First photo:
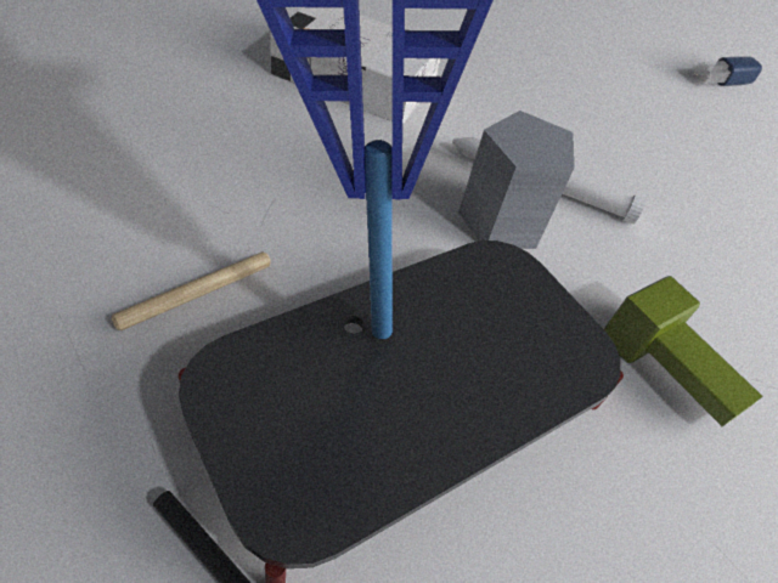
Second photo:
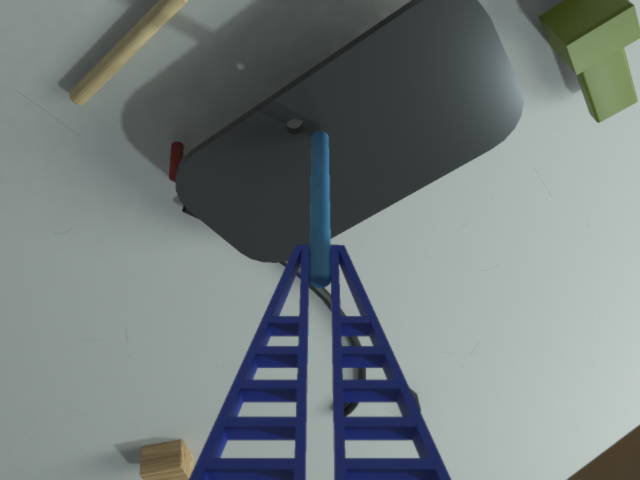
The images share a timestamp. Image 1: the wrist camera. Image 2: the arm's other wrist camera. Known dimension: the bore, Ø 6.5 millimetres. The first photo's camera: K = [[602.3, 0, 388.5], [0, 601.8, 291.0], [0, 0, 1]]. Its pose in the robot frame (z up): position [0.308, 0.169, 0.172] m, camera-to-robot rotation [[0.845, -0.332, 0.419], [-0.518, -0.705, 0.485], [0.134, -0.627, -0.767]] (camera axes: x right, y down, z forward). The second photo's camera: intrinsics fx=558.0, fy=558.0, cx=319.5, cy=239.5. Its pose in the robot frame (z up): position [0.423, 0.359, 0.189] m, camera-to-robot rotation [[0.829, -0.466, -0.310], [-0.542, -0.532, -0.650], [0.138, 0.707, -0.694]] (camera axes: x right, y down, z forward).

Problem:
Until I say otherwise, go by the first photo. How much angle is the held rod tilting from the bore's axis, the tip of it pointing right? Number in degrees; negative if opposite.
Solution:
+8

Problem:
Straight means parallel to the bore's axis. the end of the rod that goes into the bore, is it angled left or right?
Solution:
right

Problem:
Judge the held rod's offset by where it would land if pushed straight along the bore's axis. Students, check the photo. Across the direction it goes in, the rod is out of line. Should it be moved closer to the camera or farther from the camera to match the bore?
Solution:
Farther

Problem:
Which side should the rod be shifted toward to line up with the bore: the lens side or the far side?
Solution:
the far side
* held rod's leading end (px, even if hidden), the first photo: (381, 331)
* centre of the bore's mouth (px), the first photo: (353, 324)
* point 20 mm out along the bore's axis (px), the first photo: (360, 282)
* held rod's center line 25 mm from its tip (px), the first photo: (380, 277)
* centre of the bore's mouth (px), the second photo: (295, 126)
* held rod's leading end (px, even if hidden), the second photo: (320, 136)
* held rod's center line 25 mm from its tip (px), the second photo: (320, 181)
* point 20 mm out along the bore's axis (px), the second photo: (301, 161)
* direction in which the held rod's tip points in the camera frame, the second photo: [0.00, -0.71, 0.70]
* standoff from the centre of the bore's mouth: 2.4 mm
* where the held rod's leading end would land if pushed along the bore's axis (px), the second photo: (319, 133)
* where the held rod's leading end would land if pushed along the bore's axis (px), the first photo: (380, 336)

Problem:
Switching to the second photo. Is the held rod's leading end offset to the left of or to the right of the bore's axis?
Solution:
right

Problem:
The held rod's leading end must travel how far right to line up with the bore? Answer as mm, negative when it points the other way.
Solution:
-7.9
